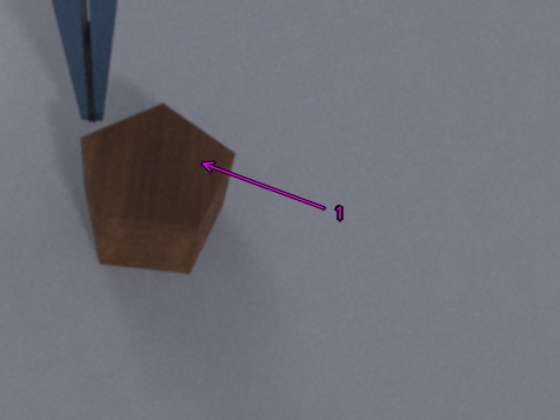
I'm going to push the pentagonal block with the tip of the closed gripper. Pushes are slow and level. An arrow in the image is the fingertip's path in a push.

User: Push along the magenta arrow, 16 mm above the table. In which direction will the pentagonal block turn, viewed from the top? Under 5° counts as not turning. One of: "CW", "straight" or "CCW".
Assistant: CCW
